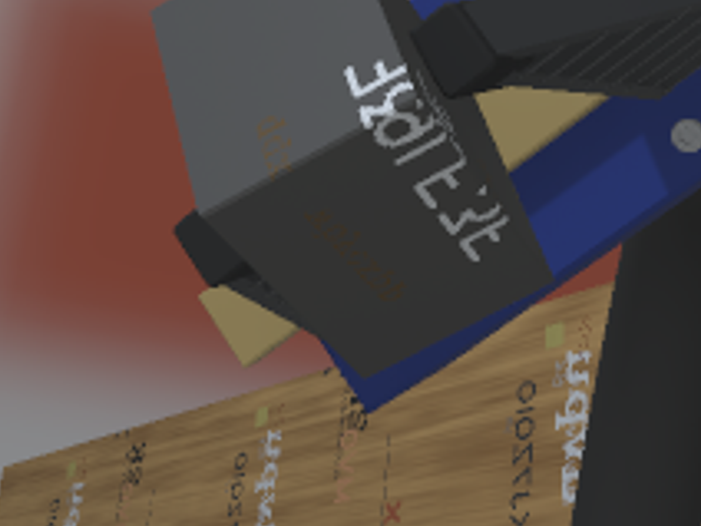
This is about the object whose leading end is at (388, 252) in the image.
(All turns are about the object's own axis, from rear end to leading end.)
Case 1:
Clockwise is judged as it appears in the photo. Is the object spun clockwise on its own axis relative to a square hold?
yes
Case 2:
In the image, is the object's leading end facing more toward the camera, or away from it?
toward
